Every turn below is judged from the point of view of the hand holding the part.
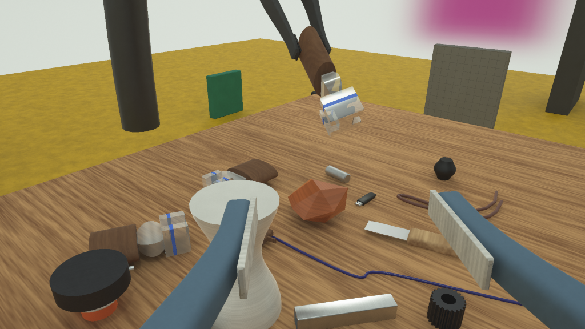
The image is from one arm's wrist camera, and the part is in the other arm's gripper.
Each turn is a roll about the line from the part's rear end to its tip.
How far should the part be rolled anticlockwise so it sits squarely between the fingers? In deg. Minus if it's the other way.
22.0
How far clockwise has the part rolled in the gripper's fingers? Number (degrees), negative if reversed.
22.0
